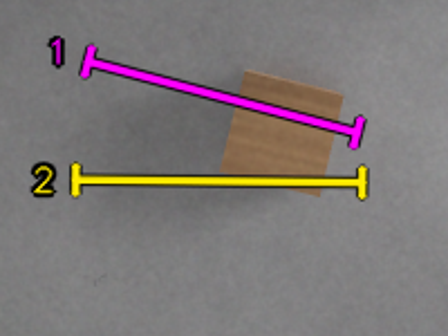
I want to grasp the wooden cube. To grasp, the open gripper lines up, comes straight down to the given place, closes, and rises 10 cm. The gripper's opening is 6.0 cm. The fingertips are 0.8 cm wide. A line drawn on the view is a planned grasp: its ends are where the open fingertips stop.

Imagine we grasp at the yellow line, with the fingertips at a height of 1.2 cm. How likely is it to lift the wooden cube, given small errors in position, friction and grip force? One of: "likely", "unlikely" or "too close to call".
unlikely
